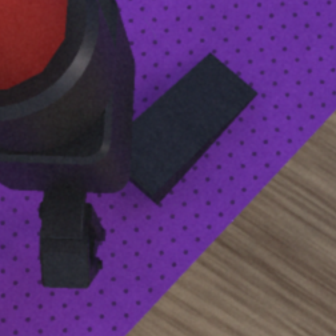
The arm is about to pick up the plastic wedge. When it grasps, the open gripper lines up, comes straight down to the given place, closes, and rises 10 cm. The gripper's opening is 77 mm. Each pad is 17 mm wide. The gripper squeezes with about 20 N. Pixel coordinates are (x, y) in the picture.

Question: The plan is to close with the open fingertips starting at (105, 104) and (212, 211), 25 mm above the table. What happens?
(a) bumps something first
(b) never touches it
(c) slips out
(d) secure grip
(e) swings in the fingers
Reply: d
